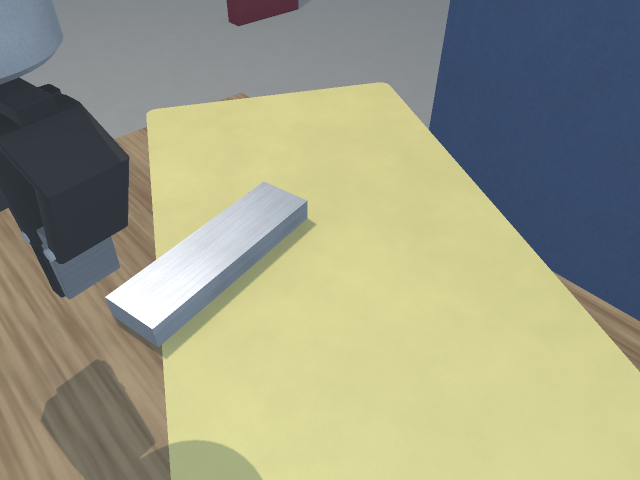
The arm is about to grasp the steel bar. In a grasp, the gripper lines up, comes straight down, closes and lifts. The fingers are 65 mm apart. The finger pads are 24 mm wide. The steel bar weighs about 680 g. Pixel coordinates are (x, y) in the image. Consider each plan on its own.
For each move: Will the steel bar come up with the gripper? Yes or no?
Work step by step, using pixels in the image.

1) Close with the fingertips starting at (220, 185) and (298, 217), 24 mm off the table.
Way in: clear.
Between the pads: nothing. They close 8 mm short of it.
Answer: No

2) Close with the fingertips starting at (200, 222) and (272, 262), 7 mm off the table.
Way in: clear.
The fingers overlap it by 9 mm from their tips.
Width at the pads: 39 mm
Once gripped, the pads press on it head-on.
Weight: about 680 g
Center of mass: (218, 252), 16 mm horizontally from the middle of where it's gripped
The pads can hold that.
Answer: Yes

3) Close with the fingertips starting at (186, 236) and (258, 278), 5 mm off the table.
Way in: clear.
The fingers overlap it by 11 mm from their tips.
Width at the pads: 39 mm
Once gripped, the pads press on it head-on.
Weight: about 680 g
Center of mass: (218, 252), 1 mm horizontally from the middle of where it's gripped
The pads can hold that.
Answer: Yes

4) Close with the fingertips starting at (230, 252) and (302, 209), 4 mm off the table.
Way in: a finger hits the steel bar at (214, 231).
Answer: No

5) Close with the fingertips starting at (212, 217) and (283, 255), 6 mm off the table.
Way in: clear.
The fingers overlap it by 10 mm from their tips.
Width at the pads: 39 mm
Once gripped, the pads press on it head-on.
Weight: about 680 g
Center of mass: (218, 252), 25 mm horizontally from the middle of where it's gripped
The pads can hold that.
Answer: Yes

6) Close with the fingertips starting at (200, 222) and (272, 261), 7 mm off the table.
Way in: clear.
The fingers overlap it by 9 mm from their tips.
Width at the pads: 39 mm
Once gripped, the pads press on it head-on.
Weight: about 680 g
Center of mass: (218, 252), 15 mm horizontally from the middle of where it's gripped
The pads can hold that.
Answer: Yes

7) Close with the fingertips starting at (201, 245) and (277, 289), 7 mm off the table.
Way in: a finger hits the steel bar at (208, 222).
Answer: No
